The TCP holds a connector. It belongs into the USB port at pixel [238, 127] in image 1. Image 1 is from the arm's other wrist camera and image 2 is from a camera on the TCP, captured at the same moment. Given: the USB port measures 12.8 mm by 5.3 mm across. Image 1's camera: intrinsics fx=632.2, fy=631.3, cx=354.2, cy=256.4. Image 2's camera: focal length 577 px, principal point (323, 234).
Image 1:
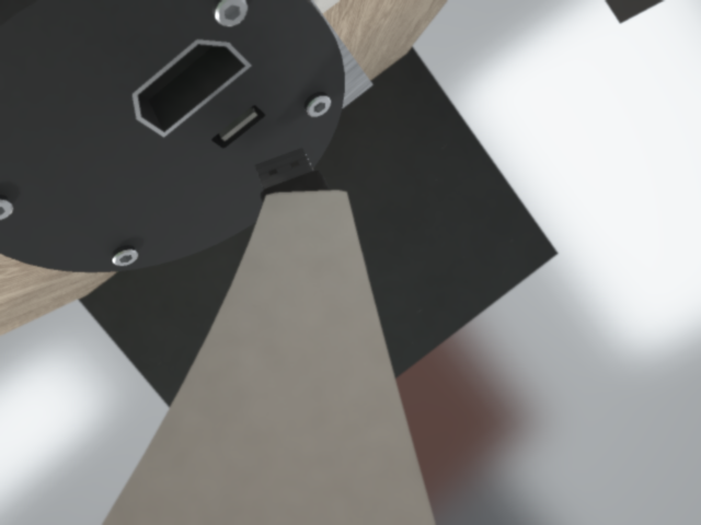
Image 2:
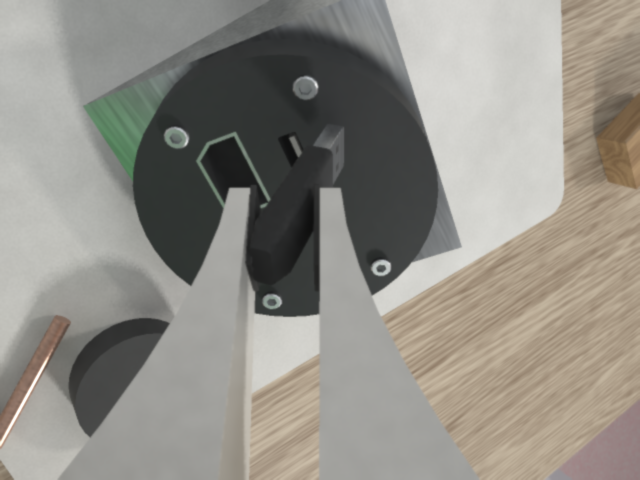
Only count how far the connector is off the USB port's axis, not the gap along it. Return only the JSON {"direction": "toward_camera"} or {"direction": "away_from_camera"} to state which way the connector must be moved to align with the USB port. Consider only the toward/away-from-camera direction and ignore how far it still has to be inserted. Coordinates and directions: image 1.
{"direction": "toward_camera"}

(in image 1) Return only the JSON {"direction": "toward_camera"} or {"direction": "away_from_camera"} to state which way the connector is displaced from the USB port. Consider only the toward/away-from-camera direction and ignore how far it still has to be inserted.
{"direction": "away_from_camera"}

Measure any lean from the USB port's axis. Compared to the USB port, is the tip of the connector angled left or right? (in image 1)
Right.

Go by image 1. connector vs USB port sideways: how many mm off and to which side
4.3 mm, right

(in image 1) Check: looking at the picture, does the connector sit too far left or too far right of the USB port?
Too far right

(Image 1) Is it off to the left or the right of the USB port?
right

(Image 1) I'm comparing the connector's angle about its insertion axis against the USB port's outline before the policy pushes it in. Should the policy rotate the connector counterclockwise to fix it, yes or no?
Yes.

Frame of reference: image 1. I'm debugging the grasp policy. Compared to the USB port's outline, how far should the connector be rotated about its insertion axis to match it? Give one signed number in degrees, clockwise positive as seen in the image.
-21°

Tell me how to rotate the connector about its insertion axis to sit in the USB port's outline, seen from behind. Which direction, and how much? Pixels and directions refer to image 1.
Counterclockwise, 21 degrees

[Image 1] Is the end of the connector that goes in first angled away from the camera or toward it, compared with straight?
away

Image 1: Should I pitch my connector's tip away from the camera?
No.

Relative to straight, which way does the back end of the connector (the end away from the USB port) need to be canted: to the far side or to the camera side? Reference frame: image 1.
Far side
